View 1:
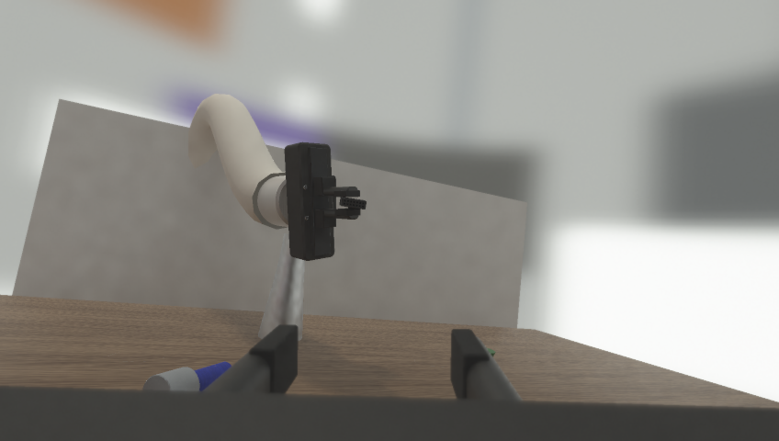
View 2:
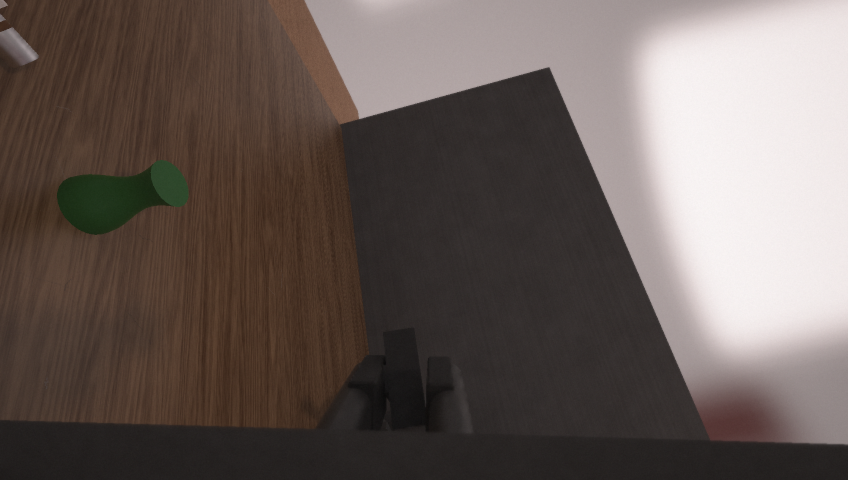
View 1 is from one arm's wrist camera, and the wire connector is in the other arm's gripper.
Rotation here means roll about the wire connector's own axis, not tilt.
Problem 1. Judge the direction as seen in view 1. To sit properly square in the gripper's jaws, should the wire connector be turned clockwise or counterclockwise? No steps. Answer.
counterclockwise
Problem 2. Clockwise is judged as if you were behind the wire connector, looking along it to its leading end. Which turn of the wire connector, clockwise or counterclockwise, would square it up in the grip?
clockwise
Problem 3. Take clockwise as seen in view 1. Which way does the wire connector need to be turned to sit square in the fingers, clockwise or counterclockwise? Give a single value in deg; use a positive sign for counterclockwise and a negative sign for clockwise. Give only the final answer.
11
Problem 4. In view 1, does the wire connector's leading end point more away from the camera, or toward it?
toward
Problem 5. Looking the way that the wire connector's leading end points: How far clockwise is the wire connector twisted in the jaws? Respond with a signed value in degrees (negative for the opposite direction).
-11
